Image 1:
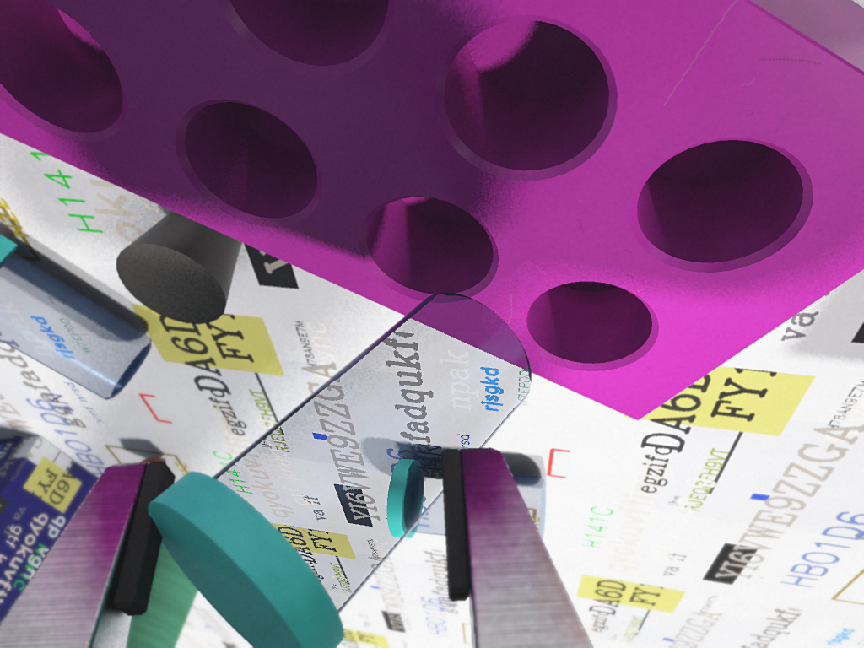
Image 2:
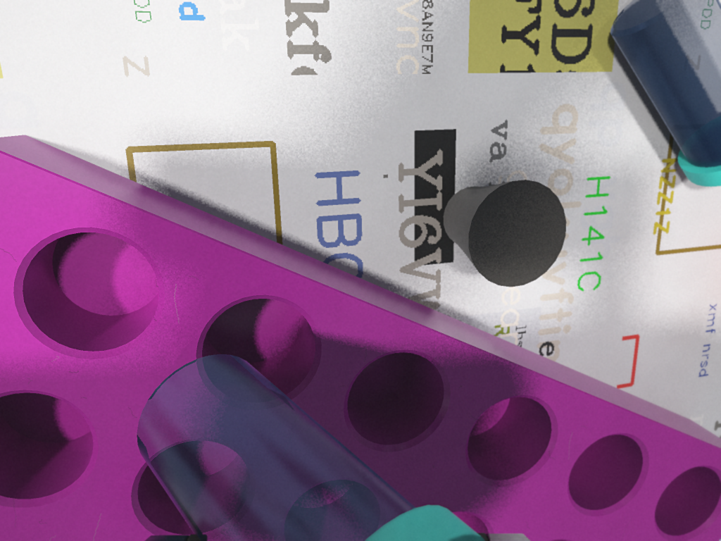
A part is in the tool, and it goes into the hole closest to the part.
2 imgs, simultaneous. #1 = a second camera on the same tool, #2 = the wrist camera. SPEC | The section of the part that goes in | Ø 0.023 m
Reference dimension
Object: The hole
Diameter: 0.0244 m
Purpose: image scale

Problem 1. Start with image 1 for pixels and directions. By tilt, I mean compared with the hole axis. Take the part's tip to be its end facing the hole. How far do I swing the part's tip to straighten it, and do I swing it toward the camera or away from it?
3°, toward the camera
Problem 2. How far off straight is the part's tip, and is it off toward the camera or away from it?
3°, away from the camera
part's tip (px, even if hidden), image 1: (473, 350)
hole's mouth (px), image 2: (260, 354)
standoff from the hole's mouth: 2.17 cm
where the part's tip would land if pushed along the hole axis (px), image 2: (202, 360)
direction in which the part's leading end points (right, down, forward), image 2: [-0.65, -0.32, 0.69]
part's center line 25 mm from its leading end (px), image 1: (373, 448)
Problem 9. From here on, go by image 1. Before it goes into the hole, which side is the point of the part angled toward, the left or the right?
It's angled toward the right.
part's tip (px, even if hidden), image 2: (201, 412)
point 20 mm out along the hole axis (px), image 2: (270, 398)
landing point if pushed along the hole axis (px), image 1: (491, 259)
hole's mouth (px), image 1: (427, 253)
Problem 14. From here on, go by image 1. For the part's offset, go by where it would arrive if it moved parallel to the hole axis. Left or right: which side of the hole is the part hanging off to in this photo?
right
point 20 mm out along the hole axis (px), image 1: (404, 333)
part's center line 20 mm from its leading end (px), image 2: (261, 479)
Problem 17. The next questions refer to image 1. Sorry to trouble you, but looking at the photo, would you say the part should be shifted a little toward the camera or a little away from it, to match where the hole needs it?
away
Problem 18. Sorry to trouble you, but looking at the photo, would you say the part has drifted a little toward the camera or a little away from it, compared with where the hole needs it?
toward
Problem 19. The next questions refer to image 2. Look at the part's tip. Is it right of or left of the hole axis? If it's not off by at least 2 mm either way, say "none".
left
